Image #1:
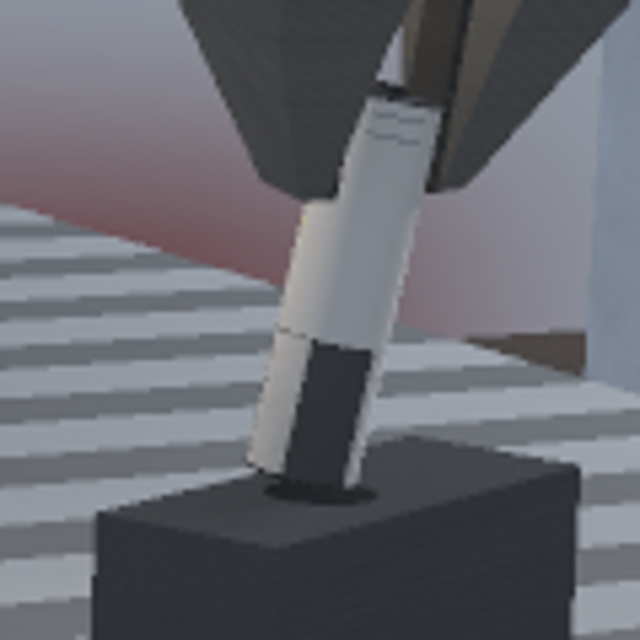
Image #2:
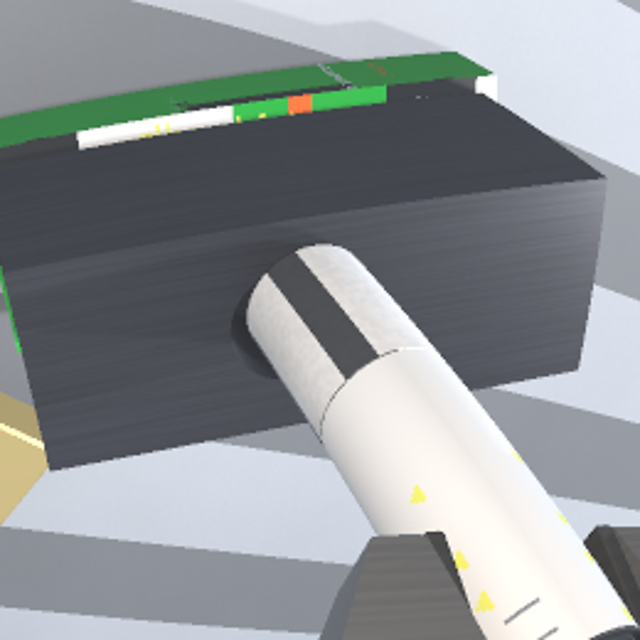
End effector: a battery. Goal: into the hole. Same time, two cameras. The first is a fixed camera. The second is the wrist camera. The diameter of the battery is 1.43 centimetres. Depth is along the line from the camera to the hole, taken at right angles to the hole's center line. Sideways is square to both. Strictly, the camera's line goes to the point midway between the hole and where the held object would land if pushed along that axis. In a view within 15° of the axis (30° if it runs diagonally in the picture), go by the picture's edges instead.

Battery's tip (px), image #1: (299, 476)
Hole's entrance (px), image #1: (321, 492)
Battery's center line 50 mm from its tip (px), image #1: (388, 93)
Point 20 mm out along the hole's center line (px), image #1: (328, 336)
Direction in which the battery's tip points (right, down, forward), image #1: [-0.23, 0.97, 0.06]
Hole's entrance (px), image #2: (294, 324)
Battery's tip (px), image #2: (304, 298)
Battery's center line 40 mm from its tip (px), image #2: (507, 588)
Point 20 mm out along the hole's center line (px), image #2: (356, 434)
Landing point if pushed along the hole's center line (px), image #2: (300, 292)
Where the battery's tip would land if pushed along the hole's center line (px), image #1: (299, 486)
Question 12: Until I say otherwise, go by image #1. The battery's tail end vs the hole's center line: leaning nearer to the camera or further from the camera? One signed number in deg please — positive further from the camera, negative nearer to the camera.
3
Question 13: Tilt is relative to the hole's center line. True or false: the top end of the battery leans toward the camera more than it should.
False
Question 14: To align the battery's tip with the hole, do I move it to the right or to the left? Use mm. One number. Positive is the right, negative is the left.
3
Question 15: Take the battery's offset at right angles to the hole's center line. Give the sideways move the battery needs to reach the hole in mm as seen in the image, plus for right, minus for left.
+3 mm
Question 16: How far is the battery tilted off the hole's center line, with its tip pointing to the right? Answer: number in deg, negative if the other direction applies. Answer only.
-10
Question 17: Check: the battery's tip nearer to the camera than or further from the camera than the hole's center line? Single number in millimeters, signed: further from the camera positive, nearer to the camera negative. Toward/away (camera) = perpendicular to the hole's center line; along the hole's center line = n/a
3
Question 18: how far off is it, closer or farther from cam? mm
farther, 3 mm
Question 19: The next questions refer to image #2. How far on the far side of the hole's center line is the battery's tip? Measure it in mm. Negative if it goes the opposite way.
-3
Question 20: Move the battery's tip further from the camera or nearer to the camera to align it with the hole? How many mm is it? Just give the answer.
Further, 3 mm
